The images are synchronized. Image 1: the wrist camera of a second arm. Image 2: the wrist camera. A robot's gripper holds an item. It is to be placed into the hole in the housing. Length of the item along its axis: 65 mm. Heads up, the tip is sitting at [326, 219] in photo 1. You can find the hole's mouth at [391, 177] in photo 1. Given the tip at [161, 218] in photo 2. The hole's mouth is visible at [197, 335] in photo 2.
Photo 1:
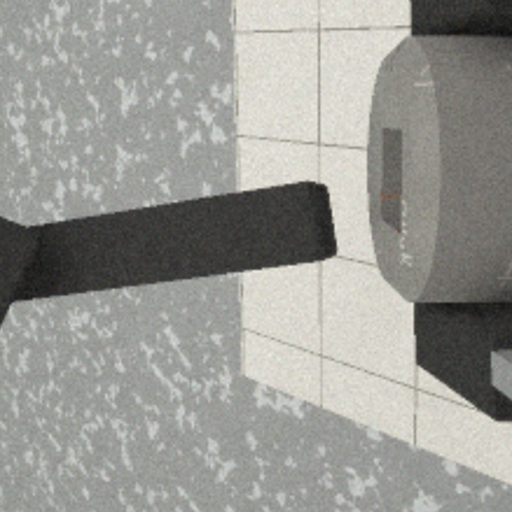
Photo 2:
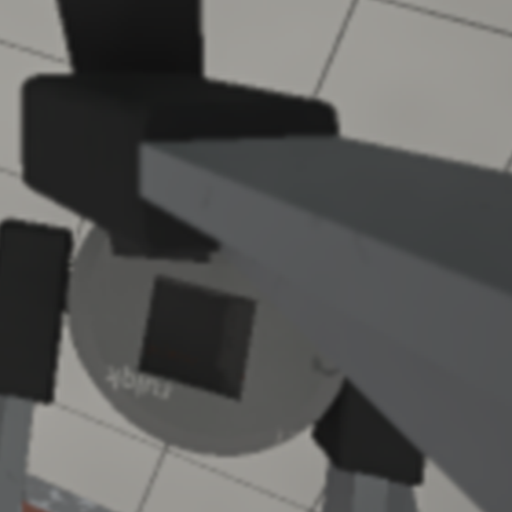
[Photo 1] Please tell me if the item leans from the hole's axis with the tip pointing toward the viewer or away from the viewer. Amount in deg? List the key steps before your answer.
If it were straight, the item would be seen about 84° from end-on
It's seen about 101° from end-on
Its rear end leans 101 - 84 = 17° away from the viewer, so its tip points toward the viewer
Answer: 17 degrees toward

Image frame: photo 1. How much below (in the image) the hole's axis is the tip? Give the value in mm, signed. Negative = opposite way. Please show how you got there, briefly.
Tip at [326, 219], hole at [391, 177]
Gap along the axis ≈ 6.3 mm
Pushed straight in, it lands at [372, 219]
Its miss has a component of 41.6 px toward the bottom of the picture
Scale that way ≈ 7.84 px/mm
Offset = 41.6 / 7.84 = 5.3 mm
Answer: 5.3

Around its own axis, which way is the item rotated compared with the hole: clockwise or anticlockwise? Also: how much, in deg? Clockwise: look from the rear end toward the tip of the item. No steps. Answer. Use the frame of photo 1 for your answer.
9 degrees anticlockwise

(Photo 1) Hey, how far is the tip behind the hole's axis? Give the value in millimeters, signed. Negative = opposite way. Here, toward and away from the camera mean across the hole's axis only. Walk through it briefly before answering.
Tip at [326, 219], hole at [391, 177]
Gap along the axis ≈ 6.3 mm
Pushed straight in, it lands at [372, 219]
Its miss has a component of 18.5 px away from the viewer
Scale that way ≈ 1.48 px/mm
Offset = 18.5 / 1.48 = 12.5 mm
Answer: 12.5
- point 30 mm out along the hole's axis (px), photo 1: [137, 177]
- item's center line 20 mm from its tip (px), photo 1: [190, 239]
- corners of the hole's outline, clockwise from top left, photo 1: [382, 127], [402, 129], [400, 234], [381, 219]
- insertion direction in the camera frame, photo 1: [1.00, 0.00, 0.02]
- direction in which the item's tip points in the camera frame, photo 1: [0.95, -0.17, -0.27]
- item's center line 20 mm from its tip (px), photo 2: [152, 143]
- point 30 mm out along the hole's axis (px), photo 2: [238, 343]
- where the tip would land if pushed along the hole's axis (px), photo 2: [156, 222]
